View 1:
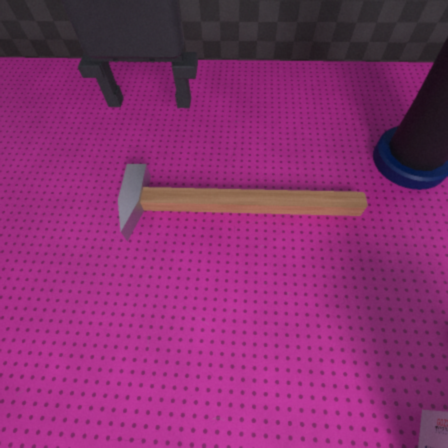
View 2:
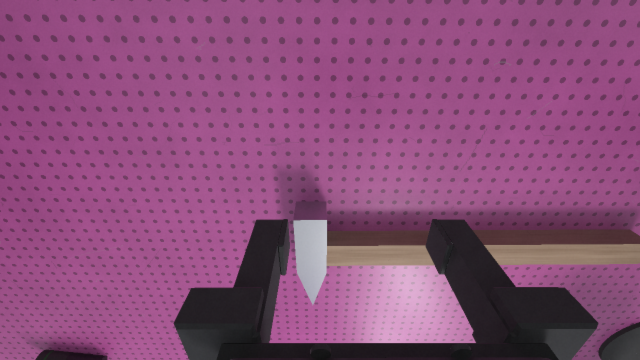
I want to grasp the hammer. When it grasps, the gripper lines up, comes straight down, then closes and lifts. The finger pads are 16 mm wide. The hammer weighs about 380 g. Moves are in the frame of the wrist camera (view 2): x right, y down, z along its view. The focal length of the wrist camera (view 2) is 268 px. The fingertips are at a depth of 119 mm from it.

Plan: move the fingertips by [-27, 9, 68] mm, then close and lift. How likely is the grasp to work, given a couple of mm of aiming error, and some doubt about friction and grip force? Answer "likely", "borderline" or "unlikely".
unlikely
